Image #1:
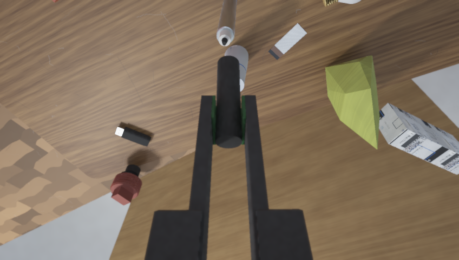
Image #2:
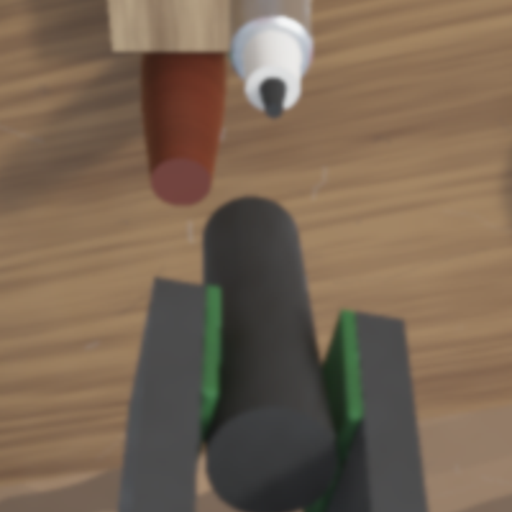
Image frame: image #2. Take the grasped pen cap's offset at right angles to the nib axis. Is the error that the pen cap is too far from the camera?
No
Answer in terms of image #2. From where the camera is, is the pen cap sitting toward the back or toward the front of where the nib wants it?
front
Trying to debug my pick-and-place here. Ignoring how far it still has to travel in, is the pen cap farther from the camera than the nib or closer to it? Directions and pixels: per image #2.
Closer
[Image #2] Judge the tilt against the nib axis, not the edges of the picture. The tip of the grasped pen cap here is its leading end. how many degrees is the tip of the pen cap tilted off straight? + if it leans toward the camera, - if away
-18°
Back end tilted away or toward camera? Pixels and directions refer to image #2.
toward
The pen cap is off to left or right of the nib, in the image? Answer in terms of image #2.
Left
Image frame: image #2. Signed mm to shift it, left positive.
-4.0 mm
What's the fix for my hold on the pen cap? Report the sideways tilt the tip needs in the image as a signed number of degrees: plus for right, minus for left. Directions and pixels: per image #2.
2°
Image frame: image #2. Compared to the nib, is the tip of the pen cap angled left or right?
Left.
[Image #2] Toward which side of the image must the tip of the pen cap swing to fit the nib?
Right
